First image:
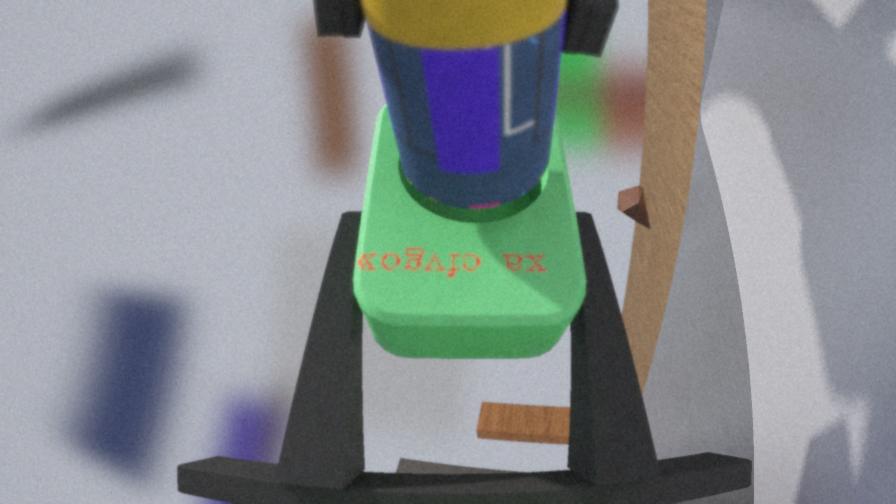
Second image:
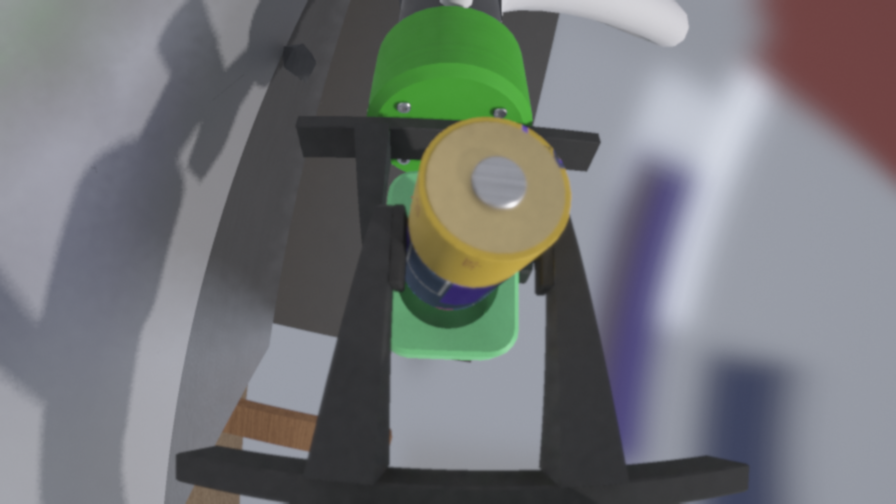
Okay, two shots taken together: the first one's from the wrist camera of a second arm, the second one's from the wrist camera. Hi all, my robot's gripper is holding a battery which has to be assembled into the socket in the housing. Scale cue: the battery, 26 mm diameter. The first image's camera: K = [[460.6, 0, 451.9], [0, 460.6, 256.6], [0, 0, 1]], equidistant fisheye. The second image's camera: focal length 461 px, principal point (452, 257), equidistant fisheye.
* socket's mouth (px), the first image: (473, 161)
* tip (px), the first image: (475, 150)
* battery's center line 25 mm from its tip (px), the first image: (466, 27)
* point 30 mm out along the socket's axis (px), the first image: (480, 23)
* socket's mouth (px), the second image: (448, 277)
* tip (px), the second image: (450, 261)
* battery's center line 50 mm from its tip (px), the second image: (498, 183)
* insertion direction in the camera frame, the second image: [-0.08, 0.27, 0.96]
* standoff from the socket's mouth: 6.1 mm
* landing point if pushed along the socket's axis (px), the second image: (448, 267)
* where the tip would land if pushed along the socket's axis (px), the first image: (473, 172)

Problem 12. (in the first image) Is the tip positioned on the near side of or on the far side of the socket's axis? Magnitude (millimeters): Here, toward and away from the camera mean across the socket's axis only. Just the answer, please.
near side, 2.9 mm

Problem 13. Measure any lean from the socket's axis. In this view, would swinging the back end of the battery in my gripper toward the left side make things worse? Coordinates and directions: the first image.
Yes

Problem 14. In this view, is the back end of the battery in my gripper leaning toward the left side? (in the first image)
Yes

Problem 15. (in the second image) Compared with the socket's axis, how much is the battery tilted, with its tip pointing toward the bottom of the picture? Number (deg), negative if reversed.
0
